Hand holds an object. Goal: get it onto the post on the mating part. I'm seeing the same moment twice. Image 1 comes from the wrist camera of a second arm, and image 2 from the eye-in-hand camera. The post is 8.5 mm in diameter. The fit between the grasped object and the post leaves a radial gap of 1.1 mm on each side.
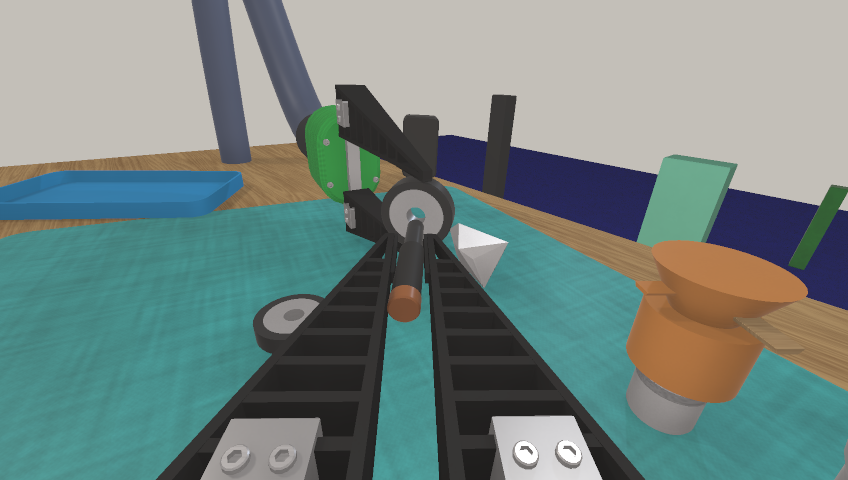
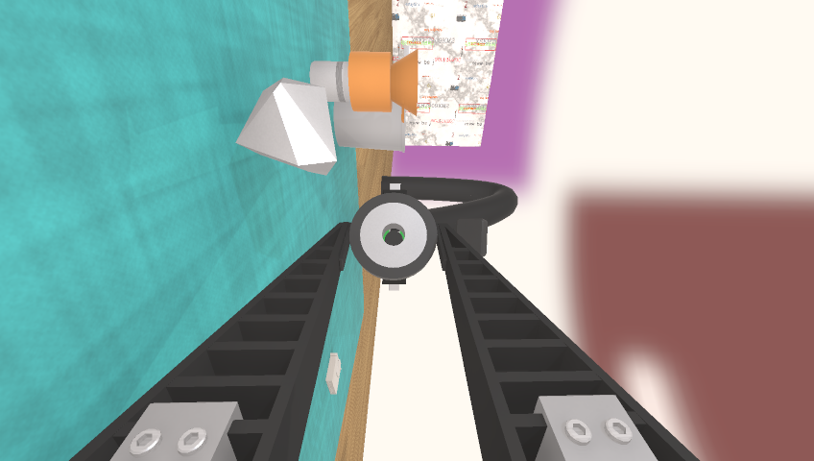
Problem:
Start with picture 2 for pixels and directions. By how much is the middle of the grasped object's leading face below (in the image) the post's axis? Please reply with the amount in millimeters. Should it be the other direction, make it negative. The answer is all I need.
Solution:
0.8
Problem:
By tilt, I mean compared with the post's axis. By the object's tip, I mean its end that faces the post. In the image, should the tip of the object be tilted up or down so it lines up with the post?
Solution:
up
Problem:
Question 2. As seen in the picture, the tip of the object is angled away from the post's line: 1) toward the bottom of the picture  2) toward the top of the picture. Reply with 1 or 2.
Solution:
1
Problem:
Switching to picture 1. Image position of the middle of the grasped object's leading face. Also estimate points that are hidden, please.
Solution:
(415, 216)
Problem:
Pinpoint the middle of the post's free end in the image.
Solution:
(415, 227)
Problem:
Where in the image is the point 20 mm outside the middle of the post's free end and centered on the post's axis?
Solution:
(417, 211)
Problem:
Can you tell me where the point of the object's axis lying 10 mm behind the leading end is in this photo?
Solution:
(419, 209)
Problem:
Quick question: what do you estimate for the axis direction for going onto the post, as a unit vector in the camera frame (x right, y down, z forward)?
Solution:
[-0.02, 0.46, -0.89]
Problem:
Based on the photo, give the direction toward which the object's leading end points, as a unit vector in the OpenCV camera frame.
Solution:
[-0.20, 0.44, -0.88]
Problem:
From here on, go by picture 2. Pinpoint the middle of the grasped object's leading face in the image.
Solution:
(393, 238)
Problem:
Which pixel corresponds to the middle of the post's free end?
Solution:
(393, 238)
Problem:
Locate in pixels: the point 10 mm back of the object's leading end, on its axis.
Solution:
(393, 234)
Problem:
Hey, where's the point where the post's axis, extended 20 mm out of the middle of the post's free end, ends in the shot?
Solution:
(393, 236)
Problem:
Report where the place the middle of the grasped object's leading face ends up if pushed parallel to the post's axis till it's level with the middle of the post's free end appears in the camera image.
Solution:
(393, 239)
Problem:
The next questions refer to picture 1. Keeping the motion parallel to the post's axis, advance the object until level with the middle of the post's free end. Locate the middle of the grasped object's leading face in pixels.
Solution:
(414, 227)
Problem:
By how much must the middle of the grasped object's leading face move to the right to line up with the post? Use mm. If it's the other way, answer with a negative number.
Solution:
0.7
